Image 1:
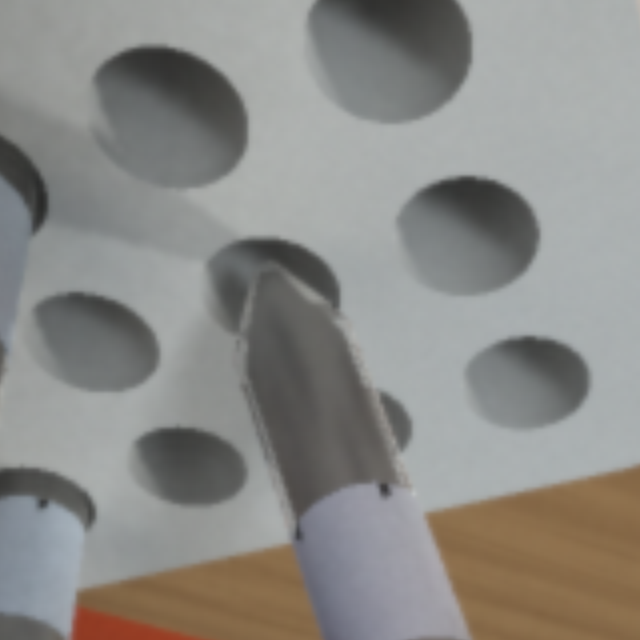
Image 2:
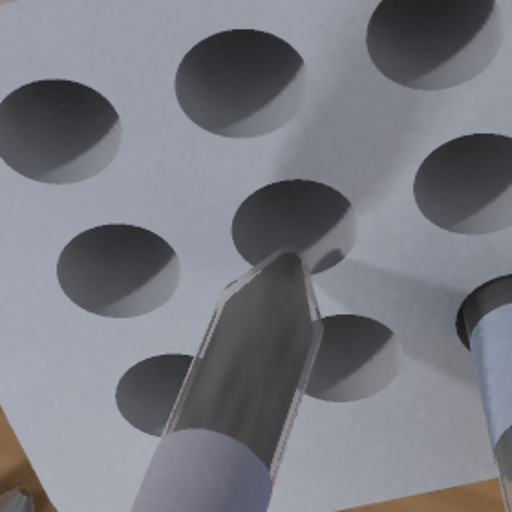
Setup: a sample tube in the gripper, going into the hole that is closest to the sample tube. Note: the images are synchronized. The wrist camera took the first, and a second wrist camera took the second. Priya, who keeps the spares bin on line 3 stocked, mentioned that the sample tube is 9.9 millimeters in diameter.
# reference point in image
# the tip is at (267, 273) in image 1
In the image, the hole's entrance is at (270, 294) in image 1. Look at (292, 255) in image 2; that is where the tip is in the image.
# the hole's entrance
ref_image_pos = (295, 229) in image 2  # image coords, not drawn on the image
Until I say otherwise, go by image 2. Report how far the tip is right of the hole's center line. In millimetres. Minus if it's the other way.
-0.4

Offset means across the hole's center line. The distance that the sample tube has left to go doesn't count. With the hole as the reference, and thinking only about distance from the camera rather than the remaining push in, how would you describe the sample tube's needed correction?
Closer to the camera

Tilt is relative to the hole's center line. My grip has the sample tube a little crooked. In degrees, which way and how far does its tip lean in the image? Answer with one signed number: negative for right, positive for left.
-17°

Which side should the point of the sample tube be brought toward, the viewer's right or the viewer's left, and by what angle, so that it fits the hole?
The viewer's left, 17°
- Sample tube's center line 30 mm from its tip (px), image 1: (366, 554)
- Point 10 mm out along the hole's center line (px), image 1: (264, 385)
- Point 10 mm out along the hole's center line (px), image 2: (302, 303)
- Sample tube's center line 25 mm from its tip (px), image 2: (221, 450)
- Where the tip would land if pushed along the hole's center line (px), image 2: (292, 251)
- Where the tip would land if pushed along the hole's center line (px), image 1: (267, 268)
